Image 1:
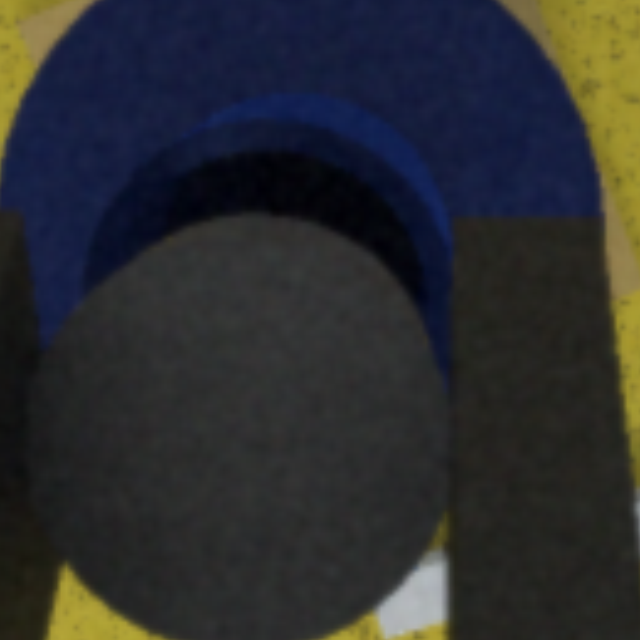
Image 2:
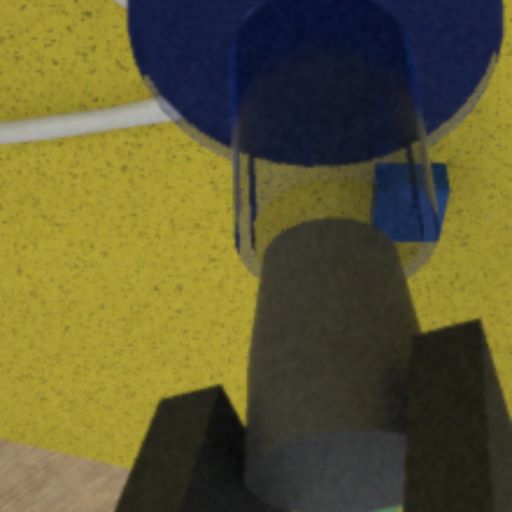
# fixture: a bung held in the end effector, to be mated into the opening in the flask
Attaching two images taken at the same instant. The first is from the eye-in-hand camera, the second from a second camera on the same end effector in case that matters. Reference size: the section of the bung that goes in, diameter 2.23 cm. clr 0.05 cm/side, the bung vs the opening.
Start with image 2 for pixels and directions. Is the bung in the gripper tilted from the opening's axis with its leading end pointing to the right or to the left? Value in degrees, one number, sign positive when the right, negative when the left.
+1
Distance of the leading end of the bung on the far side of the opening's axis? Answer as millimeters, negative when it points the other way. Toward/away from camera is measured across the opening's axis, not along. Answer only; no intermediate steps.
-1
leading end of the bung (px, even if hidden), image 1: x=274, y=345
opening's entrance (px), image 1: x=269, y=309
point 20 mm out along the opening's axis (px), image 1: x=245, y=363
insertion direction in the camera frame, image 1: [0.01, -0.23, 0.97]
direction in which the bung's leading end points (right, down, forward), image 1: [0.00, -0.23, 0.97]
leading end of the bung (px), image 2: x=331, y=263
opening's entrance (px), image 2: x=338, y=239
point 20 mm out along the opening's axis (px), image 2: x=349, y=366
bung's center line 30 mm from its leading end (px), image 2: x=346, y=470
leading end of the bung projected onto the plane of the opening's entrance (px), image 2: x=328, y=233
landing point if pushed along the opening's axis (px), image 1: x=279, y=332
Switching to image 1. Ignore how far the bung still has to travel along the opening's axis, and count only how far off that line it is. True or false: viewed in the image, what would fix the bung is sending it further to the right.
False
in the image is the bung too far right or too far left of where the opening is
too far right
